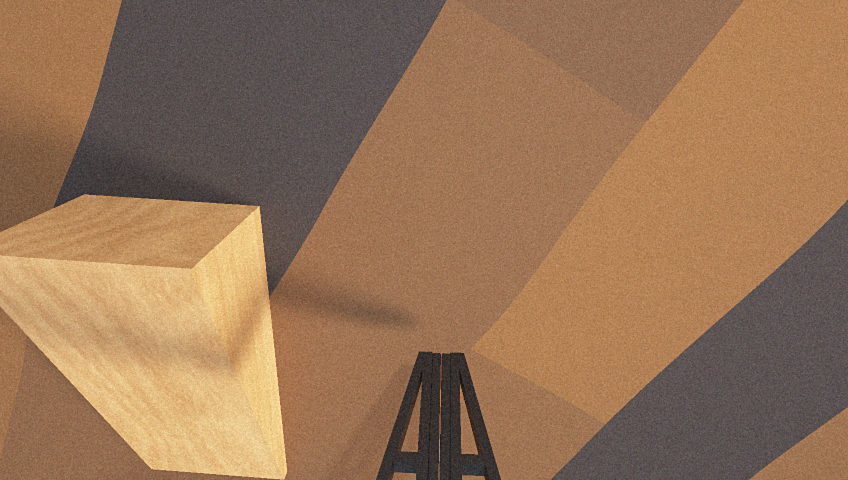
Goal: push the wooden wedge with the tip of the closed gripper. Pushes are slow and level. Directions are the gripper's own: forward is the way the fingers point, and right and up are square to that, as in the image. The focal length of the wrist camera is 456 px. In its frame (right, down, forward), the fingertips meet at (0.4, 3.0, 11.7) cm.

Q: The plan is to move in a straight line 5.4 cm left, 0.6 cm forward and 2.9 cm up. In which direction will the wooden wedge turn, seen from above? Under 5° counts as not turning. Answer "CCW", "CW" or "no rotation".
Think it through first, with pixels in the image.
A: The push goes from (441, 357) to (211, 248).
In the image, it goes mostly left.
The center of mass is at (171, 340). Projected to the push's height, it's at (177, 333).
The push's line passes above the center of mass.
Pushing left, above the center of mass, turns it counterclockwise.
Answer: CCW
